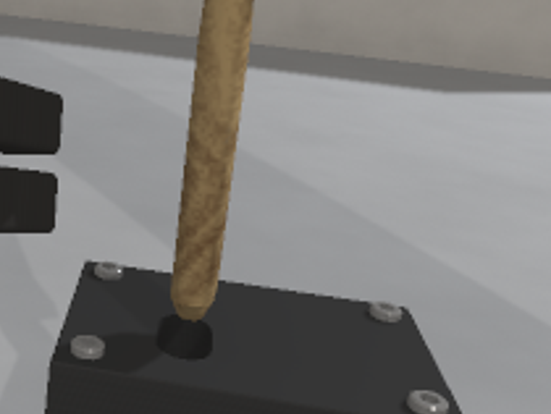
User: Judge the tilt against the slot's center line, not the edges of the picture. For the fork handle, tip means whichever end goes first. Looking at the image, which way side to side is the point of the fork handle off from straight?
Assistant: Right
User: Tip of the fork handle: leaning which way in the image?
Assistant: Right
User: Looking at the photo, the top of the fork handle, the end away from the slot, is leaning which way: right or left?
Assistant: left
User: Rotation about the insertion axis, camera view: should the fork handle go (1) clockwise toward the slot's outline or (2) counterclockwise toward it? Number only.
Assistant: 2
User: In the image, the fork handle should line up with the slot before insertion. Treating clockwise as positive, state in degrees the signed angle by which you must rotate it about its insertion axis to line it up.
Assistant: -7°
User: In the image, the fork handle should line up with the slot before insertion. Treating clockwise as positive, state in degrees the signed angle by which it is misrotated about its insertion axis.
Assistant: +7°
